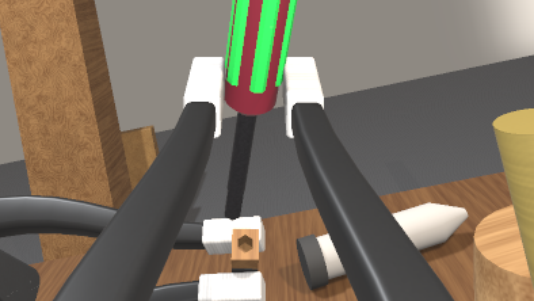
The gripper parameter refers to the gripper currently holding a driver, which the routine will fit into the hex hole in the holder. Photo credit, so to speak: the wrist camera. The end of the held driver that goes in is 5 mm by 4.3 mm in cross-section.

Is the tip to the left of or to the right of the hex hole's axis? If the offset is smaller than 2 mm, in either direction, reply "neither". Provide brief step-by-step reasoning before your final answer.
Tip at (232, 214), hex hole at (245, 243)
Gap along the axis ≈ 19.9 mm
Pushed straight in, it lands at (232, 243)
Its miss has a component of 12.8 px to the left
Scale that way ≈ 3.3 px/mm
Offset = 12.8 / 3.3 = 3.9 mm
Answer: left
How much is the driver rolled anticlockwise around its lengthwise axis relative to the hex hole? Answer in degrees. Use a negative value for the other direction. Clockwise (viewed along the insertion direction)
0
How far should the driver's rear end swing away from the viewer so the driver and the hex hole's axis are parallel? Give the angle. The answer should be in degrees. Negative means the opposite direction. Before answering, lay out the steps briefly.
If it were straight, the driver would be seen about 24° from end-on
It's seen about 41° from end-on
Its rear end leans 41 - 24 = 17° away from the viewer, so its tip points toward the viewer
Answer: -17
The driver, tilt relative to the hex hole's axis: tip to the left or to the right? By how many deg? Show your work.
Tip at (232, 214)
50 mm back along its center line: (254, 66)
If it were straight, that would be at (231, 111)
The difference has a component of 22.8 px to the right
At about 4.33 px/mm, that's 22.8 / 4.33 = 5.3 mm
Its rear end leans asin(5.3 / 50) = 6° that way, so its tip points to the left
Answer: 6 deg left
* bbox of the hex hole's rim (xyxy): [237, 235, 252, 252]
